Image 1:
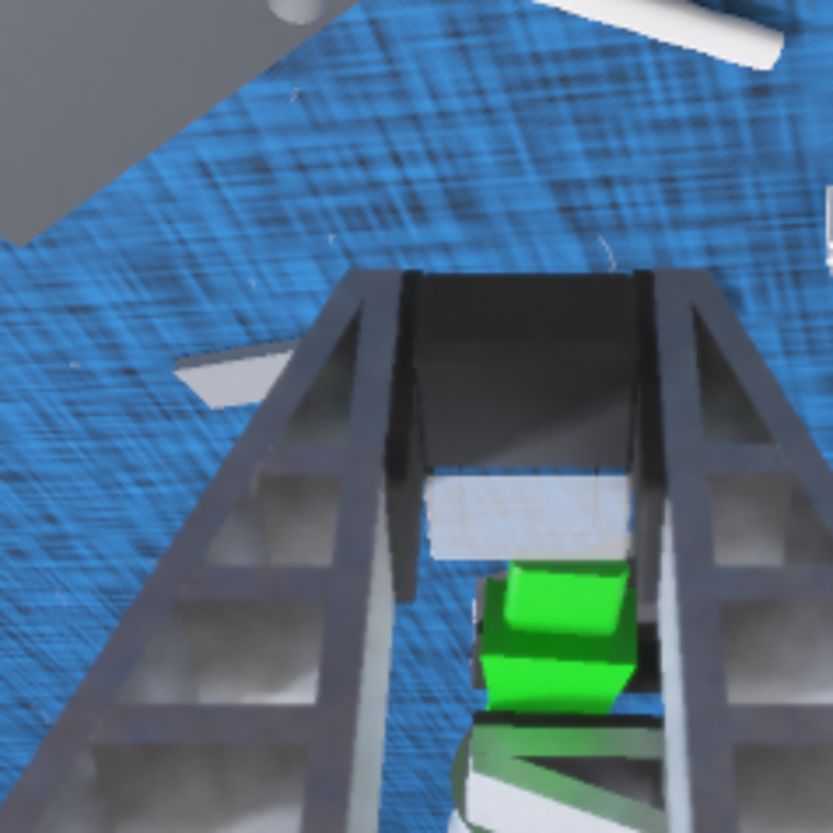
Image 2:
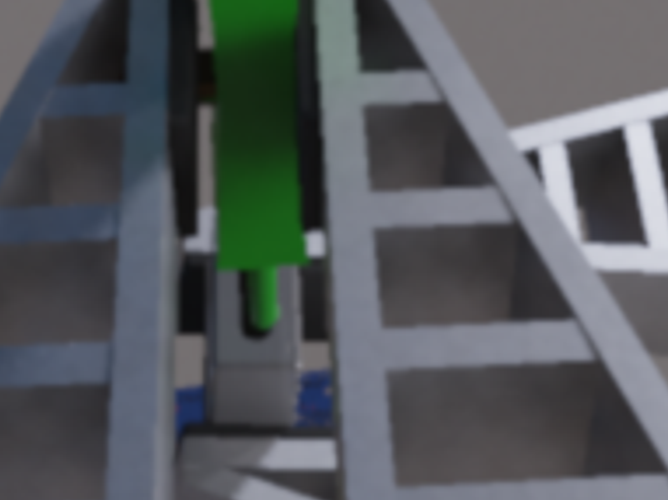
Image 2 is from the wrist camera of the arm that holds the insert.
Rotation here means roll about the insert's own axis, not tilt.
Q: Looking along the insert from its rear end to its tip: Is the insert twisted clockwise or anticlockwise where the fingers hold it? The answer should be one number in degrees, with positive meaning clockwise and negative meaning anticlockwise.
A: -2
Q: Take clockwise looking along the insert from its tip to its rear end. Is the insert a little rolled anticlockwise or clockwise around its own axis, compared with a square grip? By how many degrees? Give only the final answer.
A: Clockwise, 2°
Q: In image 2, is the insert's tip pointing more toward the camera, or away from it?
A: Away
